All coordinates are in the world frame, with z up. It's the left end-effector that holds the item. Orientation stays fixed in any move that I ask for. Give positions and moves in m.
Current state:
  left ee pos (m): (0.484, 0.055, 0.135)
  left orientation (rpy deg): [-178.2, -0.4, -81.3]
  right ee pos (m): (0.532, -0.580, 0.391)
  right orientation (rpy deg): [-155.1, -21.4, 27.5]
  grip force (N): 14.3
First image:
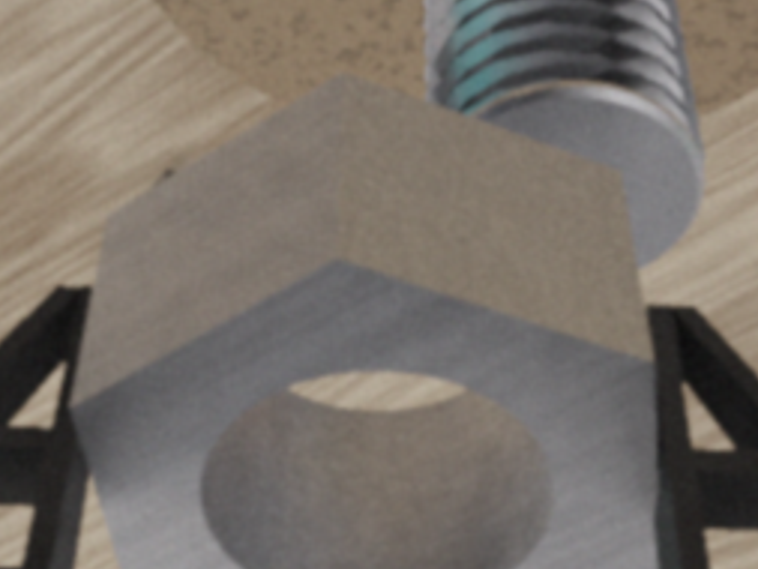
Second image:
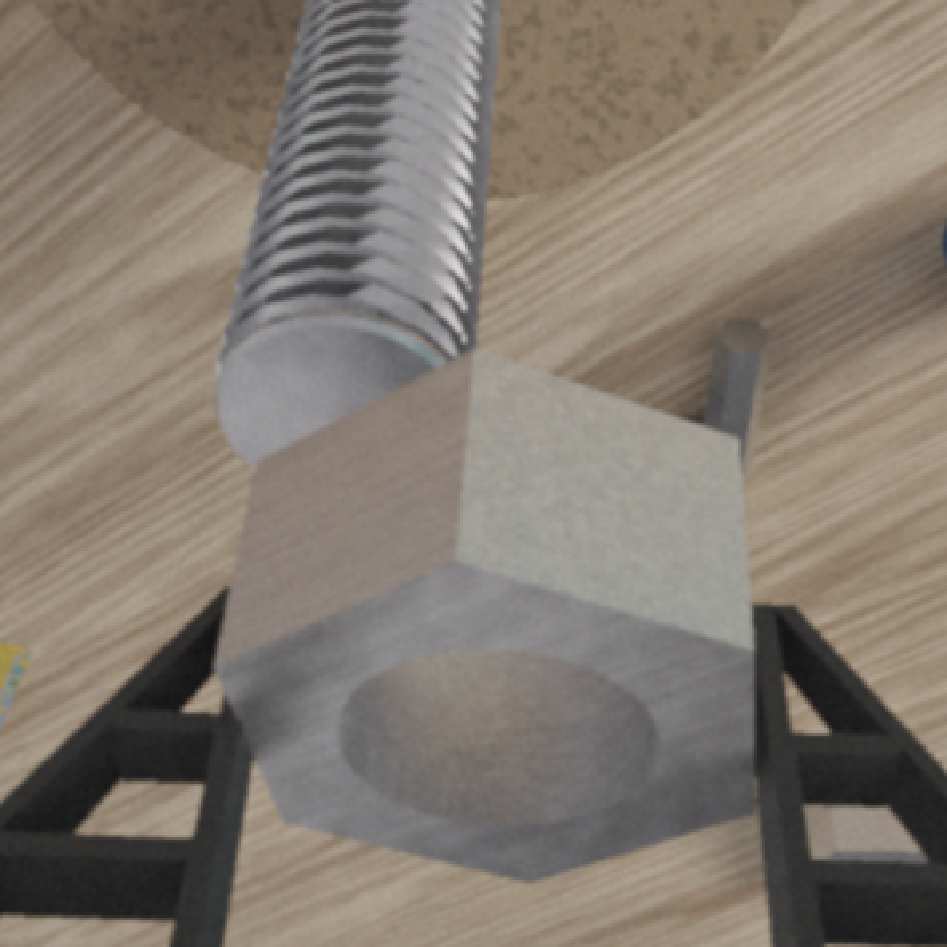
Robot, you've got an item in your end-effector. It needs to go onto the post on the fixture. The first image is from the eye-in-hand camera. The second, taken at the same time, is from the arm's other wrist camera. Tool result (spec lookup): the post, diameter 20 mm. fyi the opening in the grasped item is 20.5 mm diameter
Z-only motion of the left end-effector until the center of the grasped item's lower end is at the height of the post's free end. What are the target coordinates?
(0.484, 0.055, 0.124)
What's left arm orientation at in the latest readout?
[-178.2, -0.4, -81.3]
